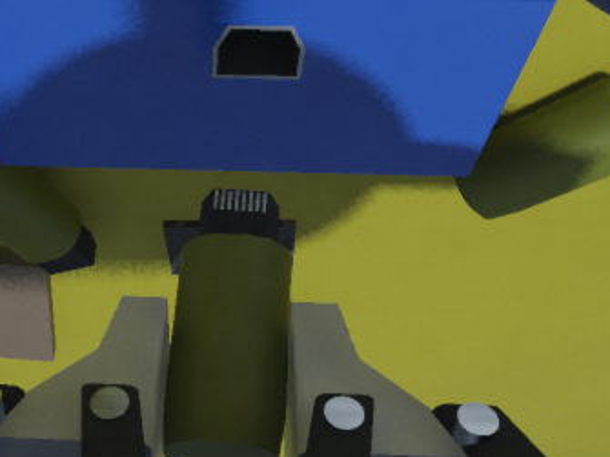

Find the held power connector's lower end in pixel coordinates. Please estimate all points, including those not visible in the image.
(240, 206)
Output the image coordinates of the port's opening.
(258, 53)
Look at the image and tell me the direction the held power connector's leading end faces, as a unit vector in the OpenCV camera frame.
[0.10, -0.85, 0.51]
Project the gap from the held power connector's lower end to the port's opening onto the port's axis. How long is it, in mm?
18.3 mm
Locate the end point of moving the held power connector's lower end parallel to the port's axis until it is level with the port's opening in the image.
(240, 118)
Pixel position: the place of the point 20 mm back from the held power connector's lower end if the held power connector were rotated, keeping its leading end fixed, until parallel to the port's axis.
(240, 319)
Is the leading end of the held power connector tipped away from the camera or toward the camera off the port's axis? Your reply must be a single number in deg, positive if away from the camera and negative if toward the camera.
+1
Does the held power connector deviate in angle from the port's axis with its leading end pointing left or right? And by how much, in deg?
4° right
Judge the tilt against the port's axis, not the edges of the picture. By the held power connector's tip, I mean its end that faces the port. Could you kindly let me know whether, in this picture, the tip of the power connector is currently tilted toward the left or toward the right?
The tip is tilted toward the right.
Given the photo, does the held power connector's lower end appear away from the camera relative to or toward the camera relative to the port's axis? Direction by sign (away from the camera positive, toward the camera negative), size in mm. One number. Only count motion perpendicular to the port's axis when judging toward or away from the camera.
+15.4
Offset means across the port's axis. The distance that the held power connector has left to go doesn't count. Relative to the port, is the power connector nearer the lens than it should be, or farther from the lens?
Farther
